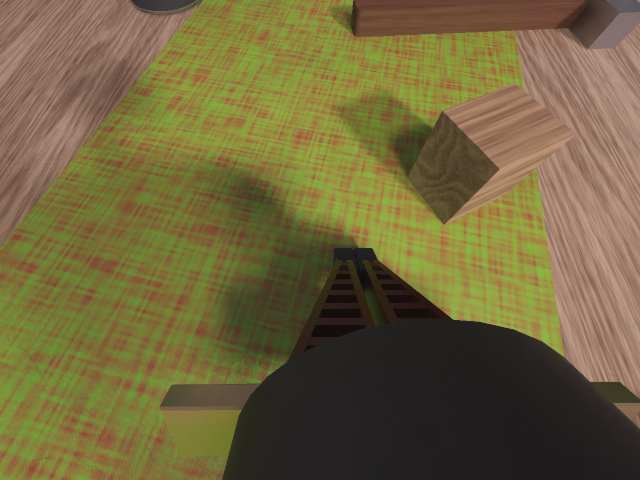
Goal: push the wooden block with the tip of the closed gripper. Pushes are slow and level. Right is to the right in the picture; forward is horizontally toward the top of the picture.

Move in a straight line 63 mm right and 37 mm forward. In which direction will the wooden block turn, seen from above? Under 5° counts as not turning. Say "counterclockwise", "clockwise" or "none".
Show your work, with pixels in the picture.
The push goes from (352, 257) to (455, 199).
In the picture, it goes mostly right.
The center of mass is at (476, 159). Projected to the push's height, it's at (458, 182).
The push's line passes below the center of mass.
Pushing right, below the center of mass, turns it counterclockwise.
Answer: counterclockwise
